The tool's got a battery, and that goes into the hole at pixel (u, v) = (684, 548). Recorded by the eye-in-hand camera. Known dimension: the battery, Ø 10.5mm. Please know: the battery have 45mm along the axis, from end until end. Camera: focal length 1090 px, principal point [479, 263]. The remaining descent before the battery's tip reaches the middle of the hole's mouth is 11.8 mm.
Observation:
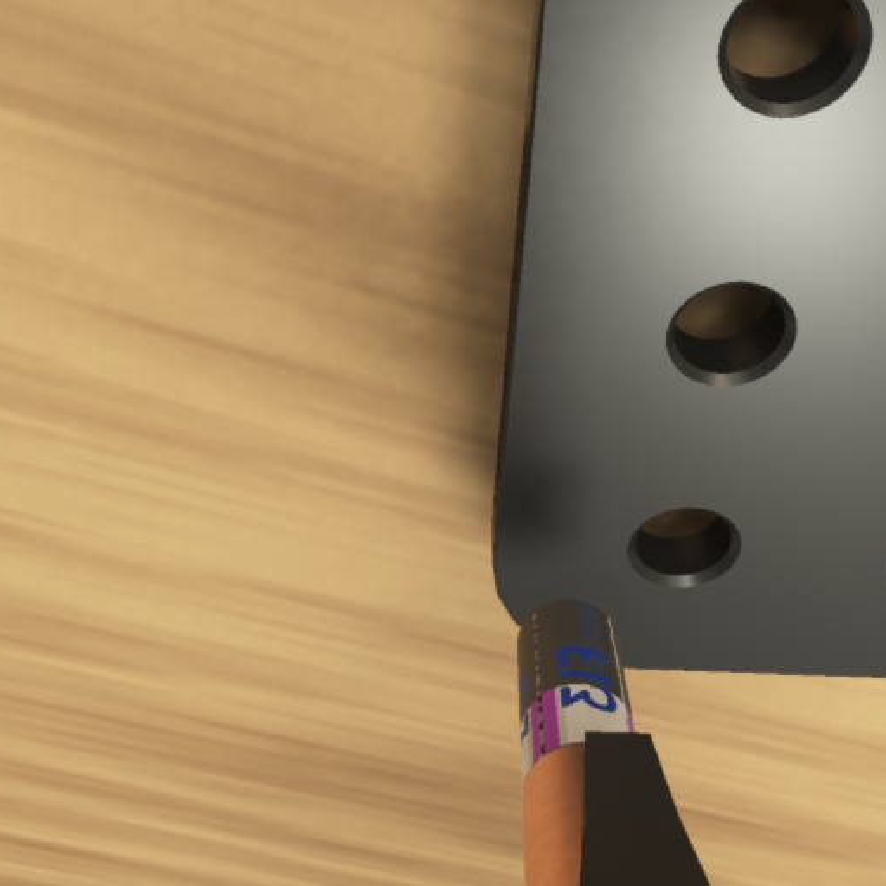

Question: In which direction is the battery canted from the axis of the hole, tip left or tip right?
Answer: Left
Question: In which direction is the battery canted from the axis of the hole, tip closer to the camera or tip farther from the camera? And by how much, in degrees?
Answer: Farther, 18°
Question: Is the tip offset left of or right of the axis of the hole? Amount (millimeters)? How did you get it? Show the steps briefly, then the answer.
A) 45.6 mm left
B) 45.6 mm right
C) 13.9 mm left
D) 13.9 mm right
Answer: Tip at [567, 642], hole at [684, 548]
Gap along the axis ≈ 11.8 mm
Pushed straight in, it lands at [560, 555]
Its miss has a component of 123.5 px left
Scale that way ≈ 8.88 px/mm
Offset = 123.5 / 8.88 = 13.9 mm
=> C
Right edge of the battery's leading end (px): [615, 635]
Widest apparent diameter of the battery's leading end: 97 px
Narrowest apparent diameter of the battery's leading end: 85 px
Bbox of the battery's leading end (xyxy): [519, 598, 615, 684]
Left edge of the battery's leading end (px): [519, 648]
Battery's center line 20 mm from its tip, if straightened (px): [582, 829]
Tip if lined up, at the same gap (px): [702, 635]
